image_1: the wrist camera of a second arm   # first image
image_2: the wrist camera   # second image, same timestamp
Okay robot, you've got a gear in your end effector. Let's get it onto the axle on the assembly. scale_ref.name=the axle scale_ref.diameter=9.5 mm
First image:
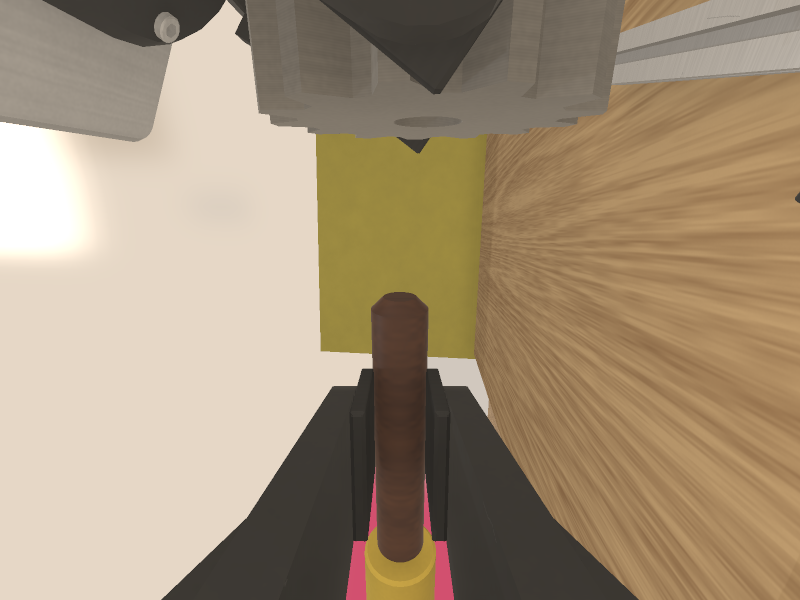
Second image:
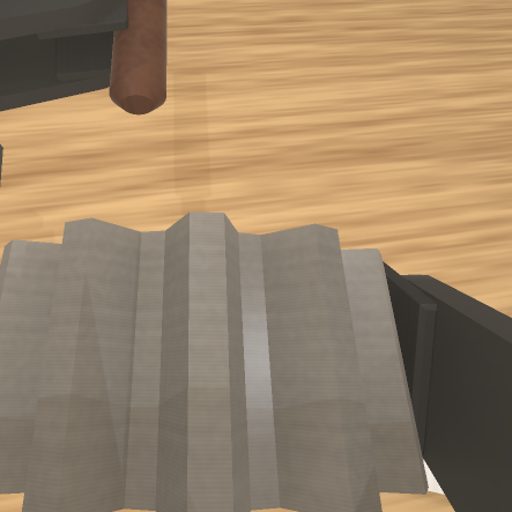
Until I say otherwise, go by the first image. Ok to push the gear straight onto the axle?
Not yet. Shift the gear 4.3 mm left and 8.1 mm toward the camera. Then push it straight on.
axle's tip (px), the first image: [399, 296]
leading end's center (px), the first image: [427, 122]
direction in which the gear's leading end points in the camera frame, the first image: [0.00, 0.95, 0.32]
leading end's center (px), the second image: [190, 275]
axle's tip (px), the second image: [137, 105]
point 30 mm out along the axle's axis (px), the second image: [129, 292]
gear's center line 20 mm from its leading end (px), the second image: [189, 438]
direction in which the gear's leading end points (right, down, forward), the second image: [0.01, -0.90, 0.44]
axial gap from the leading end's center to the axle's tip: 27.0 mm
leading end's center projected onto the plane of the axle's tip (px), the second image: [186, 119]
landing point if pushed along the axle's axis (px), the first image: [424, 284]
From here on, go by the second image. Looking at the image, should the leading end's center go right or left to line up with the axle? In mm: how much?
left, 8.3 mm
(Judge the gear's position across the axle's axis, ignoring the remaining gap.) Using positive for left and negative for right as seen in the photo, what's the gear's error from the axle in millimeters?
-8.3 mm
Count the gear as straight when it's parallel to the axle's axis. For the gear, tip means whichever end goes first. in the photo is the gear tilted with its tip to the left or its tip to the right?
right
